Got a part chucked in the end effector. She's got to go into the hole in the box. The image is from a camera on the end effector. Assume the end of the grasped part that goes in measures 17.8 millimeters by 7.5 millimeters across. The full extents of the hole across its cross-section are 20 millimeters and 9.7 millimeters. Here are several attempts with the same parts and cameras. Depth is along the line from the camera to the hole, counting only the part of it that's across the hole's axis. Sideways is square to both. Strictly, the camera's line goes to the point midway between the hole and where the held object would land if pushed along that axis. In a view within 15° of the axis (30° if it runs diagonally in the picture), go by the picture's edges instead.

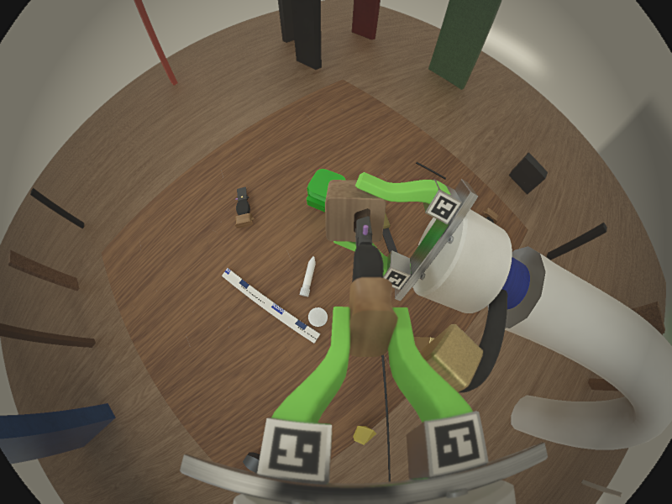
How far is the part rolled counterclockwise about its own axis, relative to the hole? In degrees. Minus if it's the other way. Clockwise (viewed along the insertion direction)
0
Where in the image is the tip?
[362, 228]
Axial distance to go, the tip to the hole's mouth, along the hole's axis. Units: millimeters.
6.7 mm

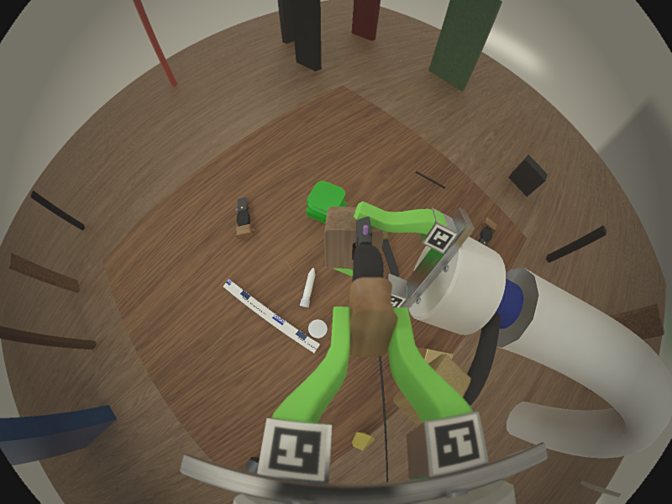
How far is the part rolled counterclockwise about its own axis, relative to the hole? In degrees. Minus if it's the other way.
0
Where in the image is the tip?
[362, 228]
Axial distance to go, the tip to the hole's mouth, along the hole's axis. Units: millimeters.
0.2 mm

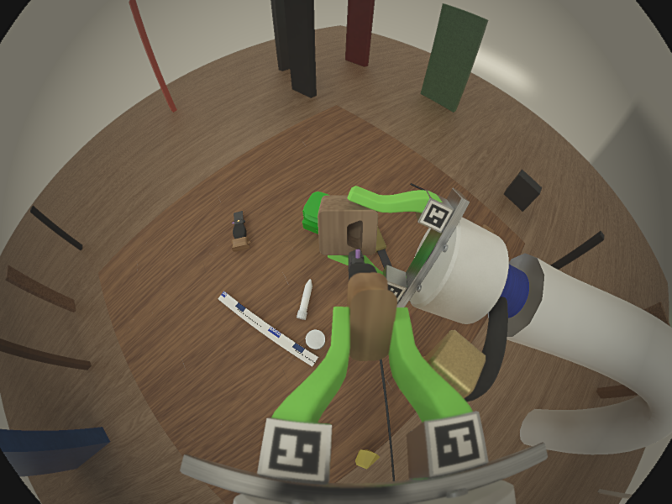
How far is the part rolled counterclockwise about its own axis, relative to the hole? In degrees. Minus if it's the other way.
-1
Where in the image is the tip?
[354, 261]
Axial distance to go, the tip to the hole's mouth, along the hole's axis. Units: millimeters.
4.4 mm

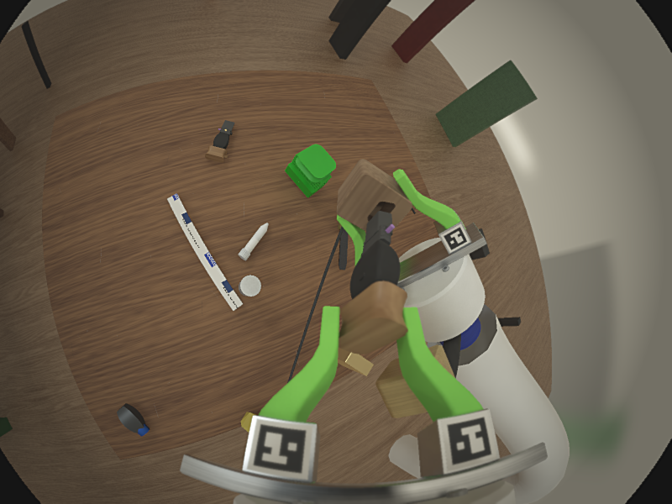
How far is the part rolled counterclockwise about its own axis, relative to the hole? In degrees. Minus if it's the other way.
0
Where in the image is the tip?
[377, 220]
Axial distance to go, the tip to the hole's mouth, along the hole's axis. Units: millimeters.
3.1 mm

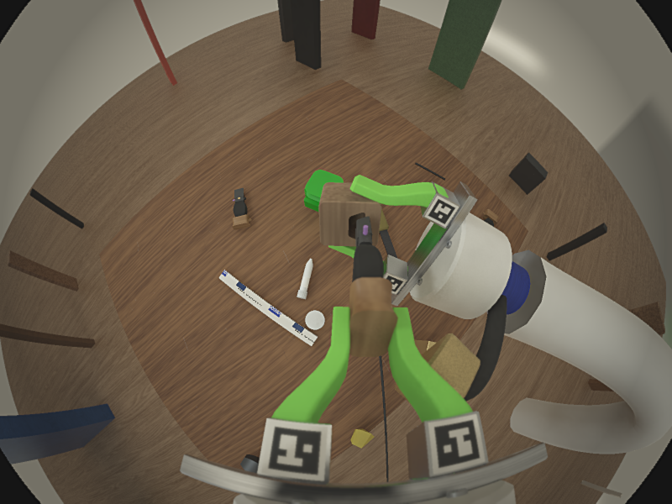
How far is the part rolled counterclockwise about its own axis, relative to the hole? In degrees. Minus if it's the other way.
0
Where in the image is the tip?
[362, 228]
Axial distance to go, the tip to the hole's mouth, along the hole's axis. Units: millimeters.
1.6 mm

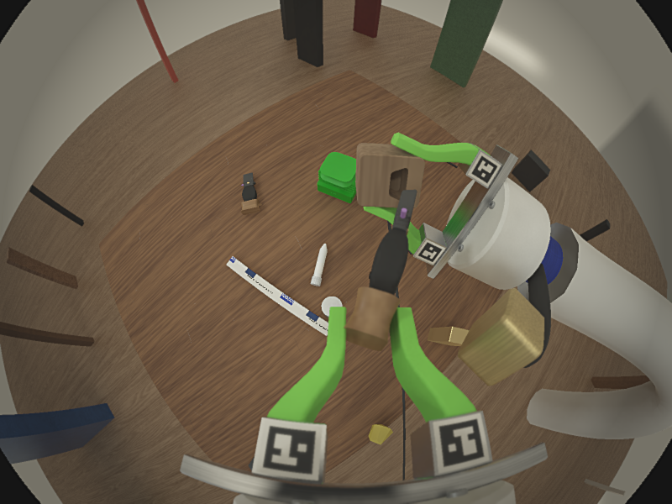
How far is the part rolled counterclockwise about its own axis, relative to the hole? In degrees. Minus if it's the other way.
0
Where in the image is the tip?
[407, 199]
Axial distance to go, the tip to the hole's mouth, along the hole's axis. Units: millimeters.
11.5 mm

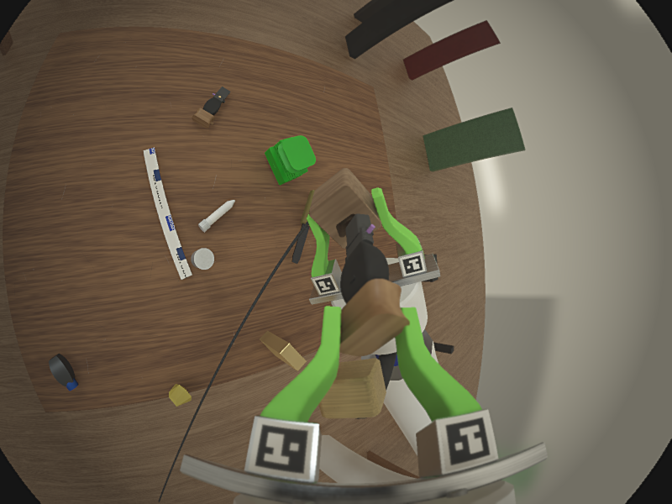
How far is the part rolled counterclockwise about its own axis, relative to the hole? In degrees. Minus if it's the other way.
20
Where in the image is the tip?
[355, 223]
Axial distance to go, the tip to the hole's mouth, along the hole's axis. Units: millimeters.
4.5 mm

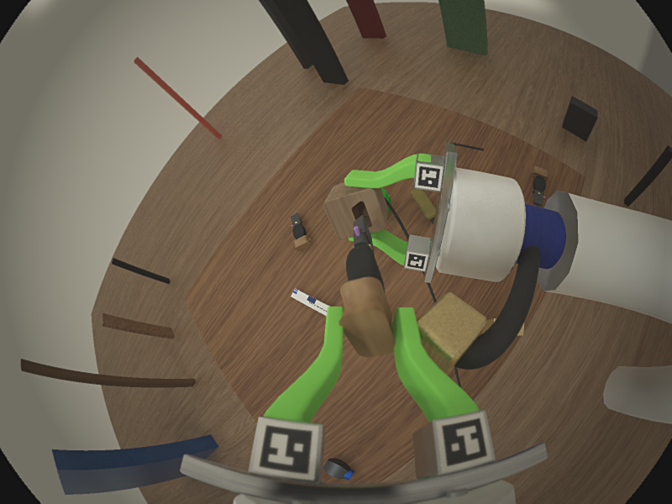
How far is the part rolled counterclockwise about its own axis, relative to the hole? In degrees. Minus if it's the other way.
-1
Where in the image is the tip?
[361, 228]
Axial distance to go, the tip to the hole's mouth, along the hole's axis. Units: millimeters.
18.0 mm
